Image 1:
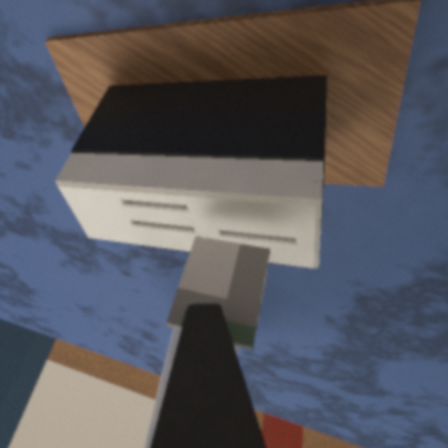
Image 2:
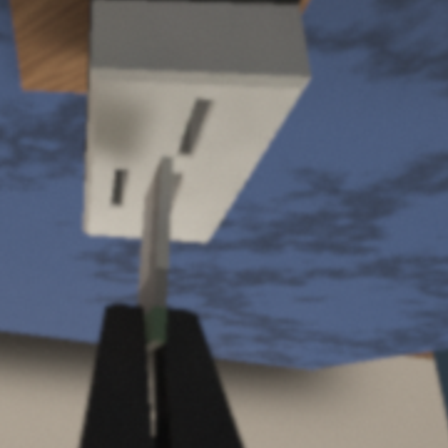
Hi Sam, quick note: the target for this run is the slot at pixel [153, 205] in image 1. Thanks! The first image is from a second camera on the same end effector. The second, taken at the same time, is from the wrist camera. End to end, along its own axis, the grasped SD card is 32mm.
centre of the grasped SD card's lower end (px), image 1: (231, 243)
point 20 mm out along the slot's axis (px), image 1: (136, 253)
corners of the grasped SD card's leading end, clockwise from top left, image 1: (195, 235), (270, 248), (270, 252), (196, 239)
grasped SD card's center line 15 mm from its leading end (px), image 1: (221, 282)
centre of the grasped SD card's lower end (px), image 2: (157, 178)
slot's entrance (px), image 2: (118, 189)
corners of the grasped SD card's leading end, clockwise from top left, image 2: (162, 155), (173, 156), (154, 197), (144, 196)
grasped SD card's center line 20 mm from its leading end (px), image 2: (152, 279)
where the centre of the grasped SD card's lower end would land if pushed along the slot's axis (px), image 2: (157, 143)
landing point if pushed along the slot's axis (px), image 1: (235, 224)
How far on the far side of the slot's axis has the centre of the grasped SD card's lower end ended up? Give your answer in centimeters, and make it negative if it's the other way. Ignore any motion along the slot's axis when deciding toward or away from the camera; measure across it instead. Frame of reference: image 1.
-0.32
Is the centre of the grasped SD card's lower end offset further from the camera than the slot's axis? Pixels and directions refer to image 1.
no
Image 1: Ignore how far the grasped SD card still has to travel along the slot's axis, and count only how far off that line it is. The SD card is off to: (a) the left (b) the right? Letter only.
b
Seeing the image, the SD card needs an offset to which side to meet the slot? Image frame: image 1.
The left
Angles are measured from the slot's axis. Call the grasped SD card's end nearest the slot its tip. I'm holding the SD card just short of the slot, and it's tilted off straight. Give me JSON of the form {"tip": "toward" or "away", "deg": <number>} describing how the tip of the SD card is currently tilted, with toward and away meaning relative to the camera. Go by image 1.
{"tip": "away", "deg": 3}
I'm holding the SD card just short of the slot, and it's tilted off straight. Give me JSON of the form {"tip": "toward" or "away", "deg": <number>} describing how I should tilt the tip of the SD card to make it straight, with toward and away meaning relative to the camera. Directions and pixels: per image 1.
{"tip": "toward", "deg": 3}
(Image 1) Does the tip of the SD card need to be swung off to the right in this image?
No.
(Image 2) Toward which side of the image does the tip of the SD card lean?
Right
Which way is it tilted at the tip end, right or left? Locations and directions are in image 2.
right
